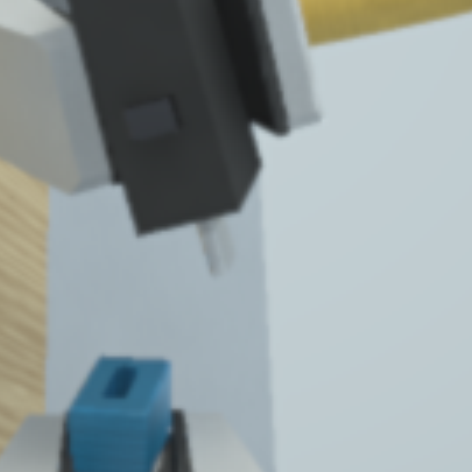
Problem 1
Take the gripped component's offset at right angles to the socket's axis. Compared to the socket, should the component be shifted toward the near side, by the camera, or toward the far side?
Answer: Toward the far side, 3.9 mm.
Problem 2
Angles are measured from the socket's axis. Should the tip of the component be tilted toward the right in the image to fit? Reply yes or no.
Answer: no
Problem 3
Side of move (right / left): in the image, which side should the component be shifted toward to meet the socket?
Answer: Left
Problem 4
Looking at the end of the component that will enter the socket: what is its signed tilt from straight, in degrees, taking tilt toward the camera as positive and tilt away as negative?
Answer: 6°
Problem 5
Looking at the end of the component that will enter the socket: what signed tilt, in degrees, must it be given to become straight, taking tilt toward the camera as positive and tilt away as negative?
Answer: -6°
